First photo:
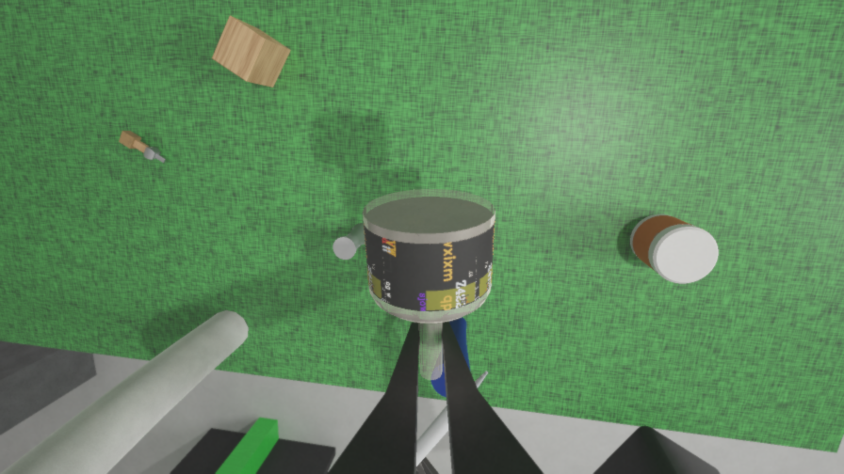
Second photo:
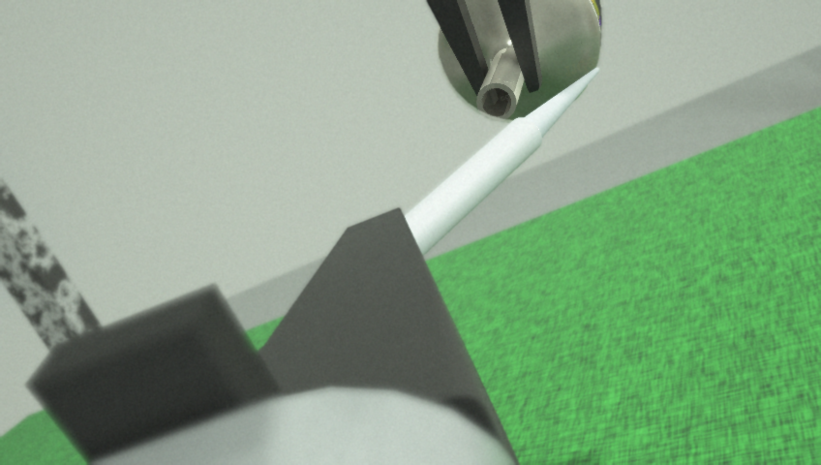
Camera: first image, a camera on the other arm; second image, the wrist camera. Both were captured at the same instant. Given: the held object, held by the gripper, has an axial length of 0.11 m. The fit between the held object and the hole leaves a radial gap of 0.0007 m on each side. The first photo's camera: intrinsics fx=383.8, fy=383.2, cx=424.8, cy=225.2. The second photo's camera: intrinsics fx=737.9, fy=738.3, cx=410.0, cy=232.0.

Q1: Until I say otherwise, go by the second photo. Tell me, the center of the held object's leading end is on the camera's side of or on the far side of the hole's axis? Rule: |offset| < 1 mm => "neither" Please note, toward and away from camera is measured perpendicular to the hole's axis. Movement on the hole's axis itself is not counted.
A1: Camera's side

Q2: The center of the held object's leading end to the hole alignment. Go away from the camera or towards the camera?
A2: Away

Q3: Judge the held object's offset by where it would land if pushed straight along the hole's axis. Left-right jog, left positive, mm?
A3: 25 mm

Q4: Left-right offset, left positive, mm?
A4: -25 mm

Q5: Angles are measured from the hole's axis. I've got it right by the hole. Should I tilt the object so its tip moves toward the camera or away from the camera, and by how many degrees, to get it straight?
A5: Tip away from the camera, 19°

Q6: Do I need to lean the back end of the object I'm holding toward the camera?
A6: Yes.
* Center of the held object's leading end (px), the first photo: [486, 371]
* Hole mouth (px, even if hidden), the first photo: [431, 371]
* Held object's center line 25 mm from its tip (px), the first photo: [461, 402]
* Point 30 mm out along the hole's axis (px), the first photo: [431, 414]
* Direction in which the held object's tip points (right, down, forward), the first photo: [0.50, -0.79, -0.35]
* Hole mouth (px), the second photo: [496, 102]
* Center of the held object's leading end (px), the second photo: [597, 69]
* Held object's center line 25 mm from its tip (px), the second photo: [545, 116]
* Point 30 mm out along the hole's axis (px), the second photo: [480, 145]
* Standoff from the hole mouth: 0.1 cm
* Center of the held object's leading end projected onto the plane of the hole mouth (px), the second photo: [597, 69]
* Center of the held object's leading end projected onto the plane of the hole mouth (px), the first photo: [486, 371]
